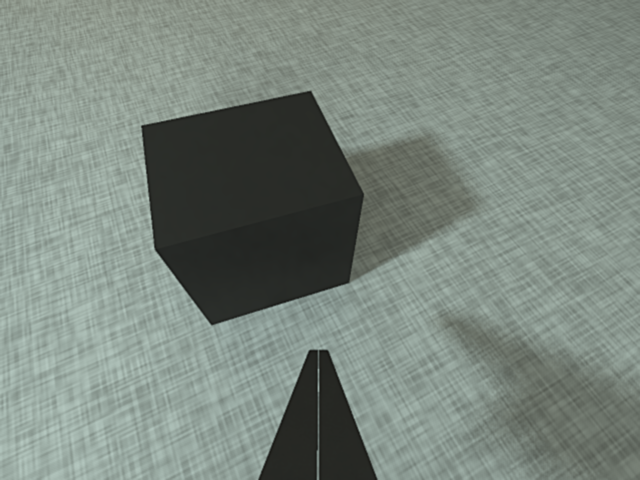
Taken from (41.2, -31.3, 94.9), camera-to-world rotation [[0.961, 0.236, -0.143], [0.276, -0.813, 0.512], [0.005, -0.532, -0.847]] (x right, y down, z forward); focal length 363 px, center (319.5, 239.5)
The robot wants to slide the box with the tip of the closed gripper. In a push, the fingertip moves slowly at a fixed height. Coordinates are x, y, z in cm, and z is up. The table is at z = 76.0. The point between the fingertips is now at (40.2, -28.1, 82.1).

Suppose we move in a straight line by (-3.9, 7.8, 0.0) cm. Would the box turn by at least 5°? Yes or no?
Yes

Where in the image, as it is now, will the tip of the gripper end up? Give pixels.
(284, 170)

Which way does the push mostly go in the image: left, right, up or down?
up

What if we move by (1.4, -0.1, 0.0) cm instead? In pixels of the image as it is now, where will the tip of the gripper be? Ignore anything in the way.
(356, 369)

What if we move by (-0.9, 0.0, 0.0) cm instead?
(293, 346)
